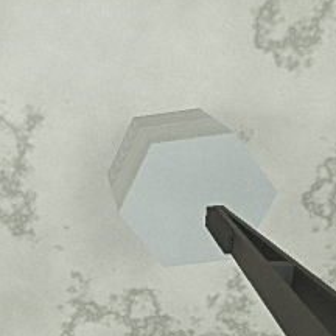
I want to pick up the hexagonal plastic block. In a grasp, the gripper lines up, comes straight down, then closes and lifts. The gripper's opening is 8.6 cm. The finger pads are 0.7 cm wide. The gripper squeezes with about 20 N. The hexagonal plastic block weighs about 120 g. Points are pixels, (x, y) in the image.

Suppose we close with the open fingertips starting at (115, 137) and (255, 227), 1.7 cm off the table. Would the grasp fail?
No
